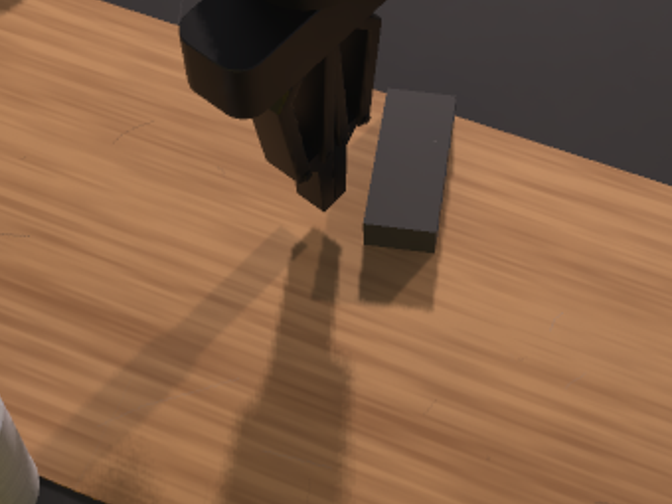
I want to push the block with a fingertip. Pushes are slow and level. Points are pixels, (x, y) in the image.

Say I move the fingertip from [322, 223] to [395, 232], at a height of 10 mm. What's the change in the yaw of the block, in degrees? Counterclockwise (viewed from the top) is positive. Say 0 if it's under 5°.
27
